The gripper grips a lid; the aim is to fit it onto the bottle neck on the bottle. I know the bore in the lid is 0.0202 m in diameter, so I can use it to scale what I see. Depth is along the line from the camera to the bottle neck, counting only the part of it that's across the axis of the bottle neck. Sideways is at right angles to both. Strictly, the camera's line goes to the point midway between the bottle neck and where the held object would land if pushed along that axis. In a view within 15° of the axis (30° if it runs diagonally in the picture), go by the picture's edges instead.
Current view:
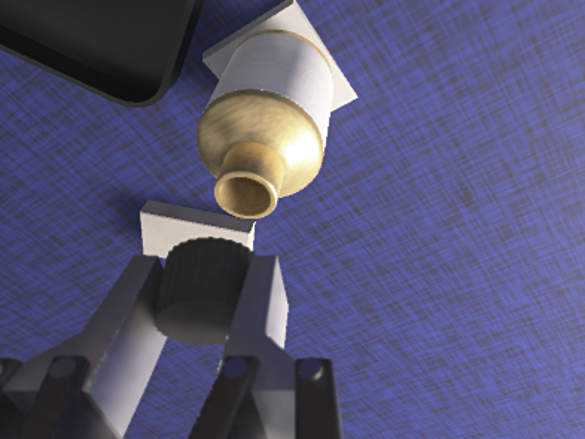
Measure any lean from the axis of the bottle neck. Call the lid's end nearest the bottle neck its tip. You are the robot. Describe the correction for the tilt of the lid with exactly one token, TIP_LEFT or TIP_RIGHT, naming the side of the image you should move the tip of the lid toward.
TIP_RIGHT
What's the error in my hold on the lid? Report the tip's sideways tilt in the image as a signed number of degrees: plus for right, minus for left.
-9°
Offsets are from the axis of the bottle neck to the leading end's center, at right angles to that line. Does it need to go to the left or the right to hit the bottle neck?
right
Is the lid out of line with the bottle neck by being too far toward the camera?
No
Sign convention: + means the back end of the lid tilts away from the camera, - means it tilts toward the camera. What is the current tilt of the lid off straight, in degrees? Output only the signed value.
+6
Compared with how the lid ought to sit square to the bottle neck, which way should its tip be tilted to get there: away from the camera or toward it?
Away from the camera
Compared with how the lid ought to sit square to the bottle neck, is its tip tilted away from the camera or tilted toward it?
Toward it
